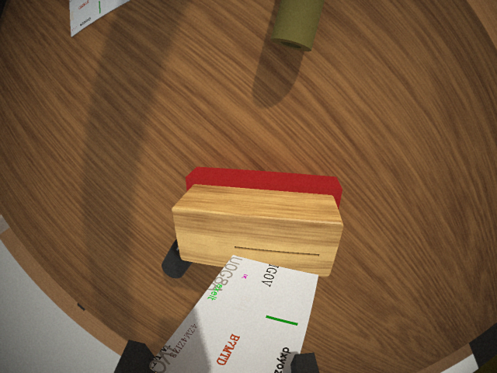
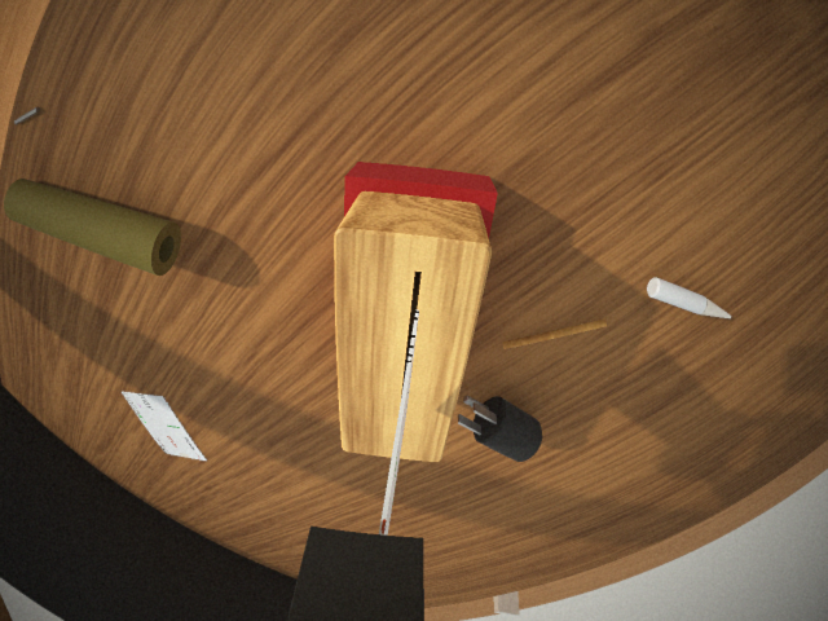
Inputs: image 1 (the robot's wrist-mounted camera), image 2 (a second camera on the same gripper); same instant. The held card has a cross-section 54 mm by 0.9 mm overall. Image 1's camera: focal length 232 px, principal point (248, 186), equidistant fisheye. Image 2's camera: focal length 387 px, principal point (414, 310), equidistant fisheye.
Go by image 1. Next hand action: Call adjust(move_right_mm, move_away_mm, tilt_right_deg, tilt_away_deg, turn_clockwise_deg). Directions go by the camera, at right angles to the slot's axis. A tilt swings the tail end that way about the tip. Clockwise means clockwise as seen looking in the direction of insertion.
adjust(0.6, -1.1, 12, 2, 0)
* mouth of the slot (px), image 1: (276, 252)
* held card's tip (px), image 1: (274, 265)
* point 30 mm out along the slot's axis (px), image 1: (272, 286)
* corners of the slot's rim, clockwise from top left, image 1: (235, 246), (318, 254), (318, 256), (235, 248)
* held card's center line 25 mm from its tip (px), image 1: (261, 294)
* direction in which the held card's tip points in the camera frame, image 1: [0.36, -0.34, 0.87]
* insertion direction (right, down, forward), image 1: [0.16, -0.40, 0.90]
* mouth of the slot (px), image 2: (409, 343)
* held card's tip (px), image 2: (410, 369)
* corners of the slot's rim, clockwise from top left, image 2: (414, 272), (421, 273), (406, 398), (401, 398)
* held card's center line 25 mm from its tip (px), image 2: (399, 442)
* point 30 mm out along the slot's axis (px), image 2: (402, 412)
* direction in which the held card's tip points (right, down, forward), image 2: [0.12, -0.71, 0.69]
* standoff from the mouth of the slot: 11.8 mm
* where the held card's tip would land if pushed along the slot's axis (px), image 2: (413, 345)
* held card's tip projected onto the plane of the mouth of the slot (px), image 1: (275, 253)
